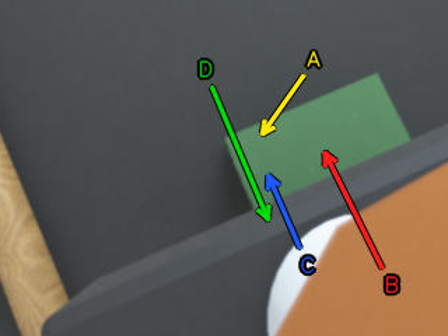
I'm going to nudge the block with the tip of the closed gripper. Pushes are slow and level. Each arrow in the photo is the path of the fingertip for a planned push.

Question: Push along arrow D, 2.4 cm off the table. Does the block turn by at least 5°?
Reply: Yes.
